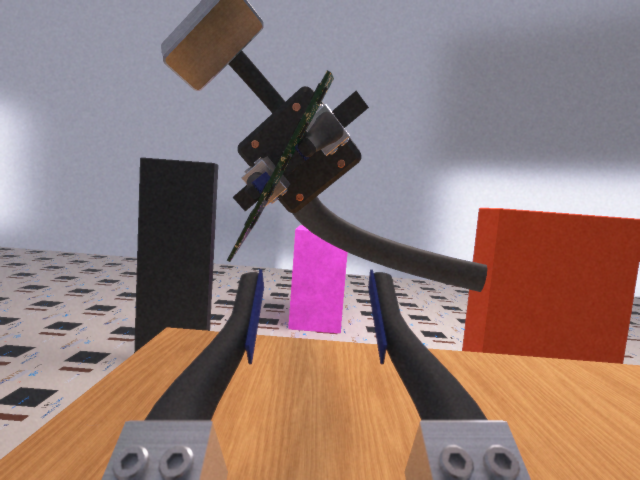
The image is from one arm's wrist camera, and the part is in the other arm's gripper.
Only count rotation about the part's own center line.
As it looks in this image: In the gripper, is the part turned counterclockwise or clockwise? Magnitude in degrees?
21° counterclockwise
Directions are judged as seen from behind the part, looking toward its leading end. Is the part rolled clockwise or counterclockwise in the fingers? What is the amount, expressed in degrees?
21° clockwise
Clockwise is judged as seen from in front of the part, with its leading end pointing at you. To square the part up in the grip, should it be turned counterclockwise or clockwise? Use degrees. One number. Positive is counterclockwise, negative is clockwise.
-21
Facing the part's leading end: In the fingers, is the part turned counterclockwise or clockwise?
Counterclockwise
